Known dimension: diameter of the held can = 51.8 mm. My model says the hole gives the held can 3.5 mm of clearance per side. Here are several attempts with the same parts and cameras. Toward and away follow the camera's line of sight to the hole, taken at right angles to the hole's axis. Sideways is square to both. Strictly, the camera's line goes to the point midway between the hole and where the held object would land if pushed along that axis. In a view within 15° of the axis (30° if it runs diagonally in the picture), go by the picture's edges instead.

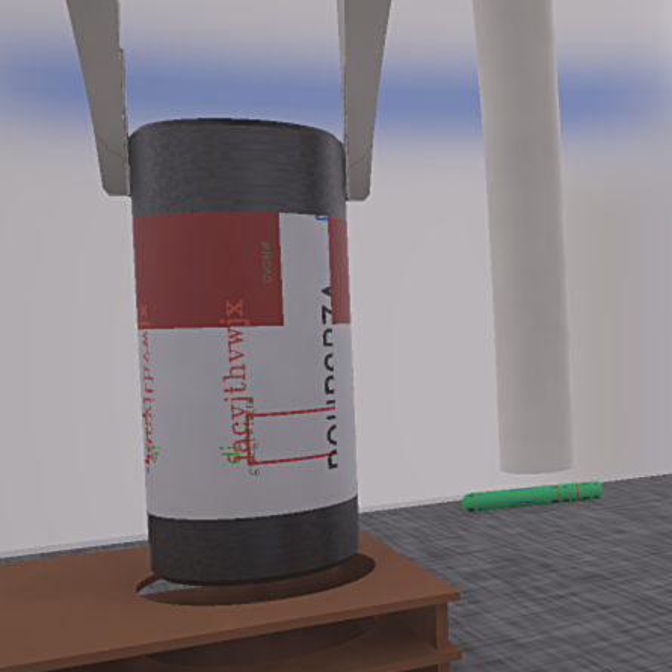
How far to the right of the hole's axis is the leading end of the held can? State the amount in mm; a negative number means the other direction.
-0.3

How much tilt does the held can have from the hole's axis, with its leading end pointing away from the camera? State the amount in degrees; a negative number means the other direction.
0

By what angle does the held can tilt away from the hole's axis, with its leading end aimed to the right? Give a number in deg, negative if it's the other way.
0
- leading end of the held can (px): (258, 562)
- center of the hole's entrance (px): (260, 574)
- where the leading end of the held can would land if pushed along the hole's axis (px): (259, 573)

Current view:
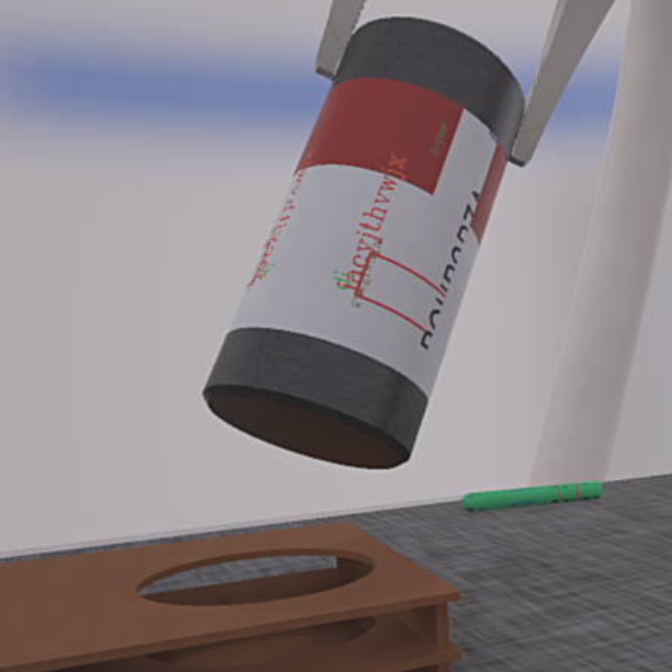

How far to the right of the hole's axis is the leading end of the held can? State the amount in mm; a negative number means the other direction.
12.2

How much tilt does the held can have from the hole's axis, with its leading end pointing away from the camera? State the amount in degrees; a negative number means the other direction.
-19

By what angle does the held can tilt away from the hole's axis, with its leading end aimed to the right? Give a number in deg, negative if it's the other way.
-22
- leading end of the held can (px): (305, 435)
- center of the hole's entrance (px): (260, 574)
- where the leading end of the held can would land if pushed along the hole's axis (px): (311, 586)

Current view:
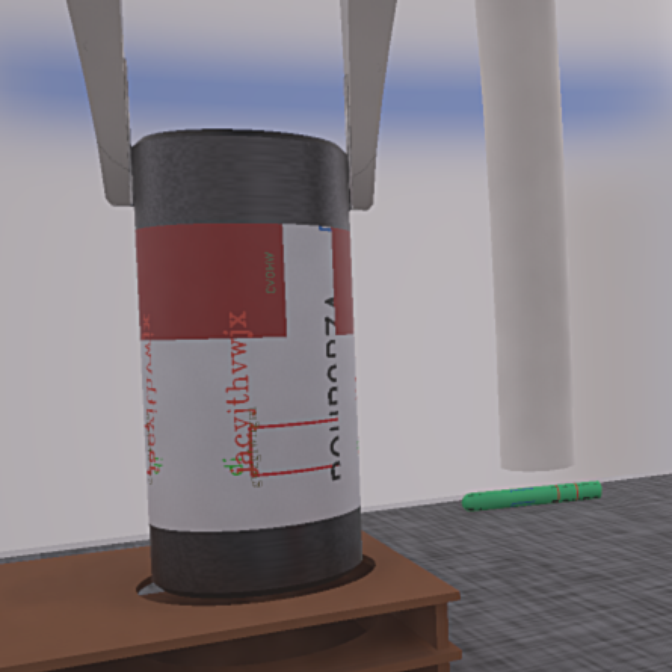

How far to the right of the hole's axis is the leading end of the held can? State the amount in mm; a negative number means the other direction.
0.2

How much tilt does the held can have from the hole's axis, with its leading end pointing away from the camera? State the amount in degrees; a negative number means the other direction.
0

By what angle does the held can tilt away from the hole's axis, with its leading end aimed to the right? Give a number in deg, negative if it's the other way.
0
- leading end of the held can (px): (261, 573)
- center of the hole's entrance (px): (260, 574)
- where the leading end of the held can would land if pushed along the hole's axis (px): (261, 574)

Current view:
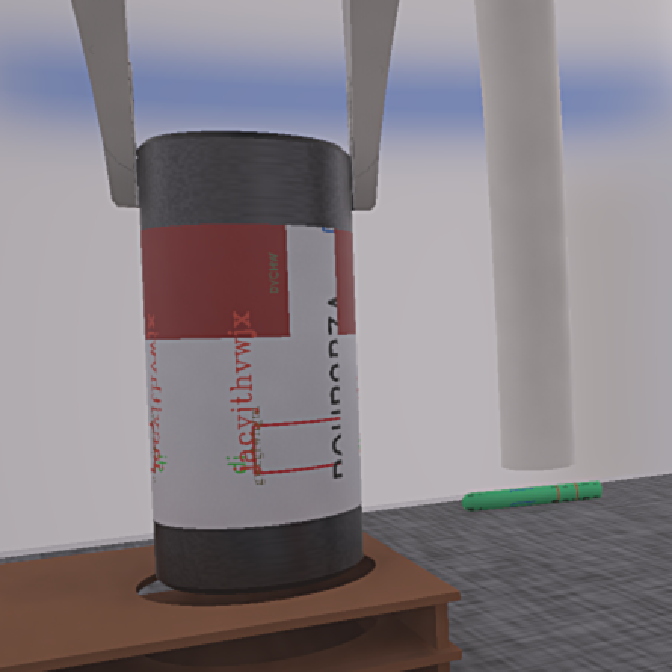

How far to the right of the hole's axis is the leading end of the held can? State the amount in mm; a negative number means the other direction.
0.7

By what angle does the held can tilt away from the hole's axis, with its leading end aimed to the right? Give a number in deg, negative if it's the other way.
0
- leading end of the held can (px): (263, 570)
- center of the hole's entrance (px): (260, 574)
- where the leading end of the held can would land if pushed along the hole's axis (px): (263, 571)

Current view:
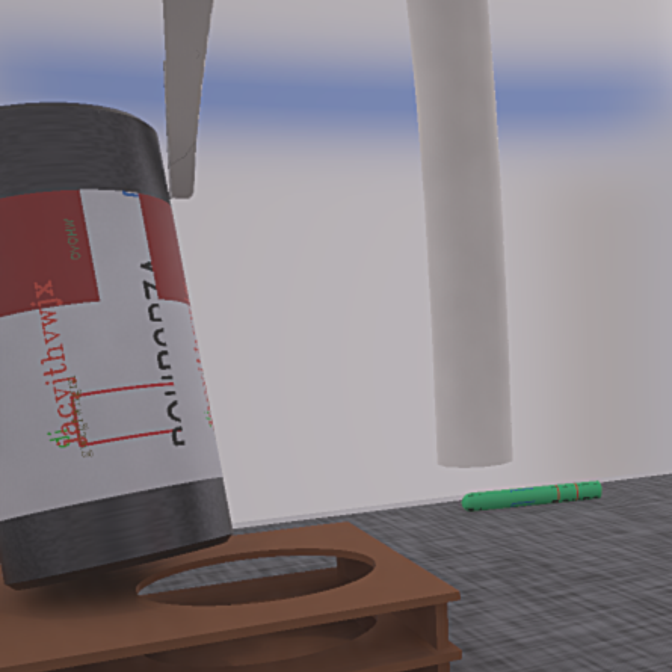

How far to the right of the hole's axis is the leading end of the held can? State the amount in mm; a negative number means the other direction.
-31.4

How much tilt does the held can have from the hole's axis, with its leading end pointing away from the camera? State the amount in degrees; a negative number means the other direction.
-10

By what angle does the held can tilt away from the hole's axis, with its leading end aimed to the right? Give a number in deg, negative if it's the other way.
7
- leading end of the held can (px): (125, 564)
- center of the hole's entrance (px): (260, 574)
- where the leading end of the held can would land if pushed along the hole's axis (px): (126, 588)

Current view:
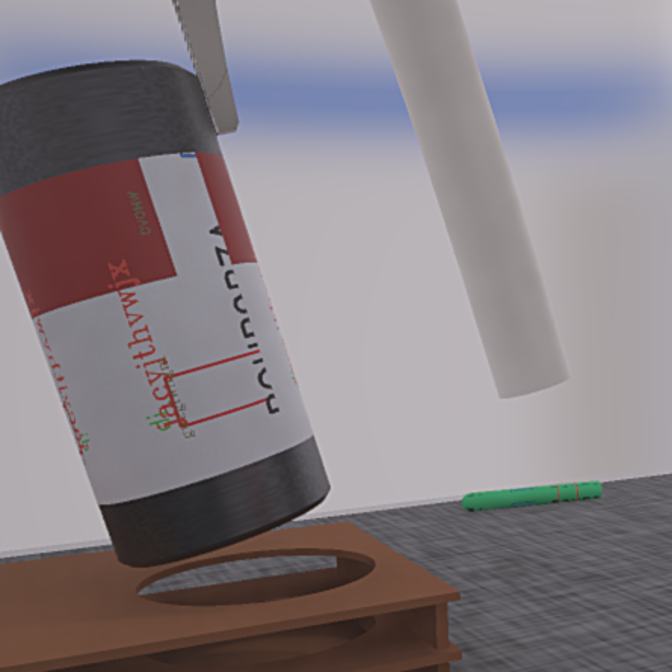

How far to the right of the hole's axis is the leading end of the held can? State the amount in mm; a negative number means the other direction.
-6.6

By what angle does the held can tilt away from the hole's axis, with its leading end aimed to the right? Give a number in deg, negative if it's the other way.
15
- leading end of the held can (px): (230, 528)
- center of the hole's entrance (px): (260, 574)
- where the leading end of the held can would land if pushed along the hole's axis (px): (233, 584)

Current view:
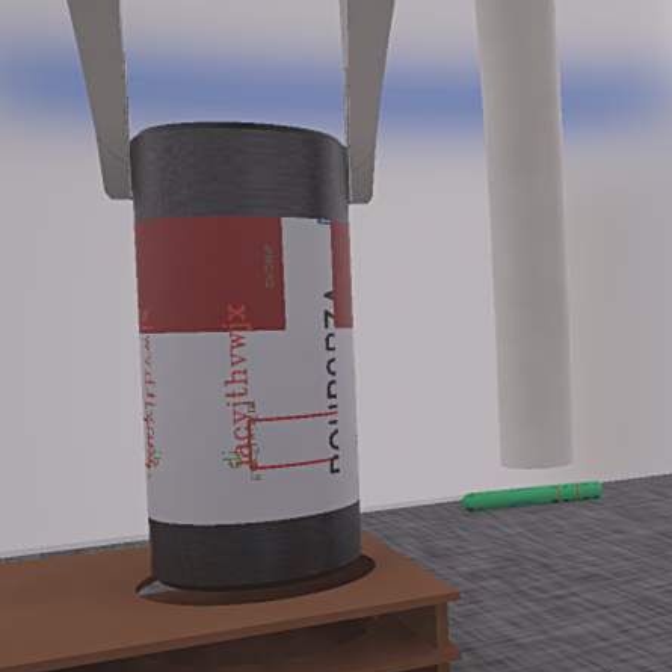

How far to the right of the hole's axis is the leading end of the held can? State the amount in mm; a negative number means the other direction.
0.0

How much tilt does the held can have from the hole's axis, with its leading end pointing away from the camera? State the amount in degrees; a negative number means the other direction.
0

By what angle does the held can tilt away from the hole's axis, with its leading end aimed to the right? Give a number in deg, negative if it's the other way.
0
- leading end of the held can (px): (260, 567)
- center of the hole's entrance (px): (260, 574)
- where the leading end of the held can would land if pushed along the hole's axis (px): (260, 574)

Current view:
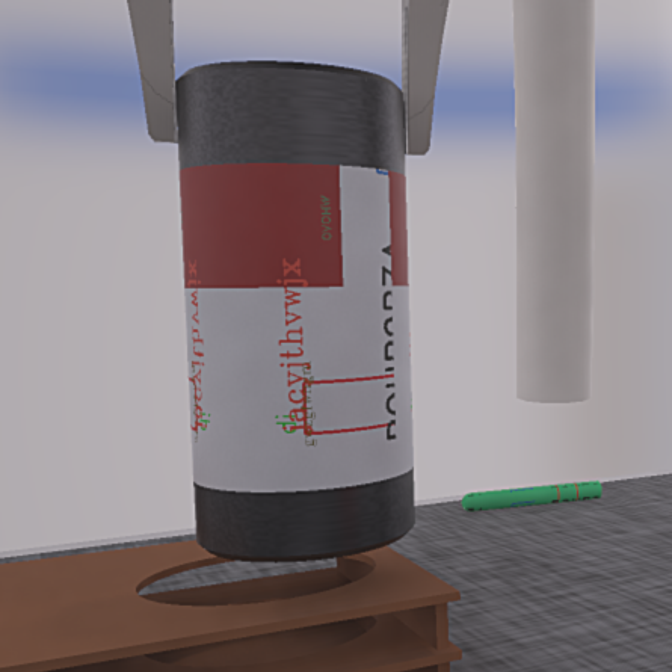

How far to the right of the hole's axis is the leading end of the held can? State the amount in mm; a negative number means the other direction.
12.1

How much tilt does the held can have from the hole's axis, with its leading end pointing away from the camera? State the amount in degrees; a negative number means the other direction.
2

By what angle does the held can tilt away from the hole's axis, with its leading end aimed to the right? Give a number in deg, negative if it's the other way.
0
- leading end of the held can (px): (309, 536)
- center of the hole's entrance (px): (260, 574)
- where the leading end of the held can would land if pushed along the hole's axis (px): (311, 585)
